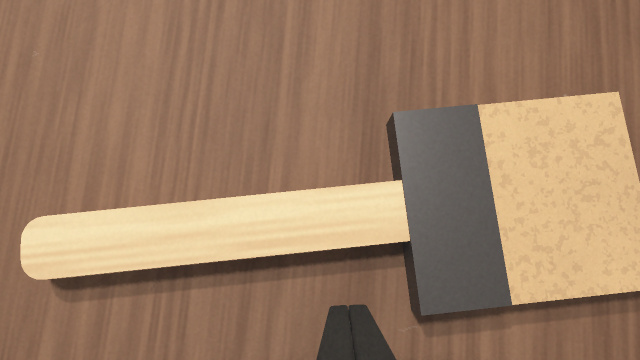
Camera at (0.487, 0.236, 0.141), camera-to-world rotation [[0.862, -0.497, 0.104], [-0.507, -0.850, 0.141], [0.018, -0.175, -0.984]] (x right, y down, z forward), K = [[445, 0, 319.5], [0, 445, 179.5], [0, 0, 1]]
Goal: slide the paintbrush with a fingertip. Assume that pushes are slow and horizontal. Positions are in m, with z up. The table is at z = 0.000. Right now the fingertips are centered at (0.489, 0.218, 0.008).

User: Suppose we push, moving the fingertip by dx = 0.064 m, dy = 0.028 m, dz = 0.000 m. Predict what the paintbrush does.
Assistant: It slides along with almost no turn.

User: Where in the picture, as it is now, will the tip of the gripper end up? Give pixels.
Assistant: (477, 122)

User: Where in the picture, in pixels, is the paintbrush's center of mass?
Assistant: (411, 211)
